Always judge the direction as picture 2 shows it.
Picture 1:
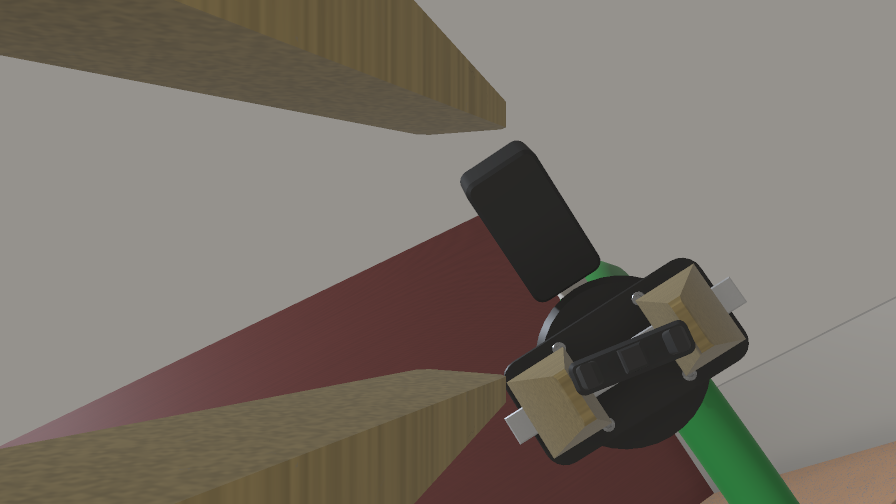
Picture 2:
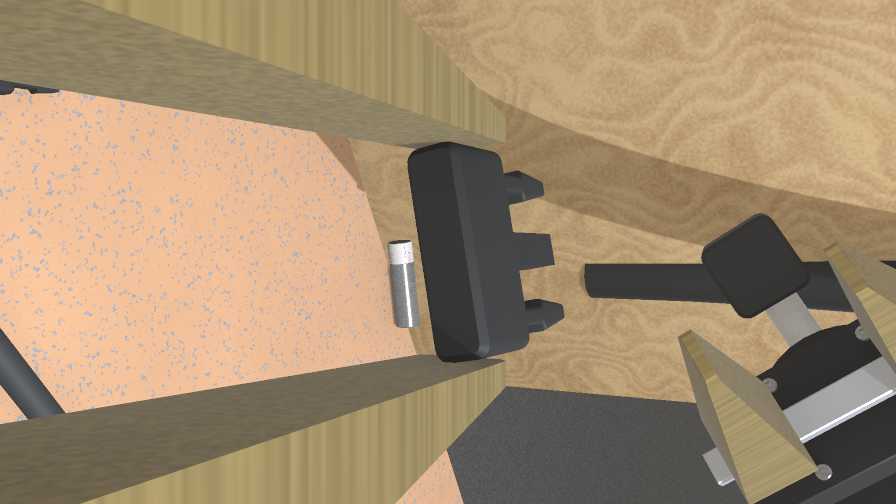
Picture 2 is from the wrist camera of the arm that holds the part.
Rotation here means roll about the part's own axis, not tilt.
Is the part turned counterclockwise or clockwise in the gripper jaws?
Counterclockwise
